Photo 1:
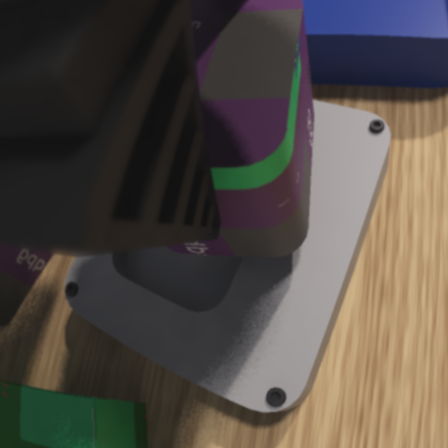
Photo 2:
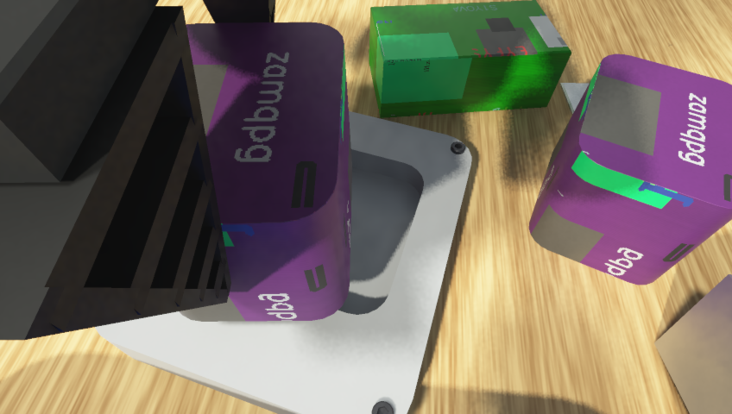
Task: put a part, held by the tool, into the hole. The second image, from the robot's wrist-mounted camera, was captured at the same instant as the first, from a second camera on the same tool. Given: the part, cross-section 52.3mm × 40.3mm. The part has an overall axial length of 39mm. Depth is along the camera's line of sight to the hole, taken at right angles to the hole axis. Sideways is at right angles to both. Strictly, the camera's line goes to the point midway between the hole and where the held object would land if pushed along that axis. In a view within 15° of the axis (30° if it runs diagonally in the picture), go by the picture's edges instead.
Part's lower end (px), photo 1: (239, 167)
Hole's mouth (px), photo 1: (193, 213)
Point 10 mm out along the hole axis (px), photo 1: (180, 196)
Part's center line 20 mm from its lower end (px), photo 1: (221, 120)
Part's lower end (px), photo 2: (272, 222)
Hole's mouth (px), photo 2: (338, 216)
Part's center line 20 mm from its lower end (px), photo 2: (254, 171)
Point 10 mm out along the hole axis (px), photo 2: (337, 195)
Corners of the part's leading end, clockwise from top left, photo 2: (215, 148), (352, 146), (348, 320), (165, 322)
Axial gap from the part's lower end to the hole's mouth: 10.4 mm
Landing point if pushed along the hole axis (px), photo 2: (278, 243)
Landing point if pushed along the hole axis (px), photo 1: (248, 186)

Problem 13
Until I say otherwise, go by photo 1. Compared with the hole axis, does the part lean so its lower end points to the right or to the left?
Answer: Left

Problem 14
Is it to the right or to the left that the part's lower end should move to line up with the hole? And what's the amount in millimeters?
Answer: 18.5 mm left

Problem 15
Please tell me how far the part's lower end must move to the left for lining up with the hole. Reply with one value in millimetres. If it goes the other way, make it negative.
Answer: 18.5

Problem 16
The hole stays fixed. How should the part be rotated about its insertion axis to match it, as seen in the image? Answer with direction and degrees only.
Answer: clockwise 19 degrees
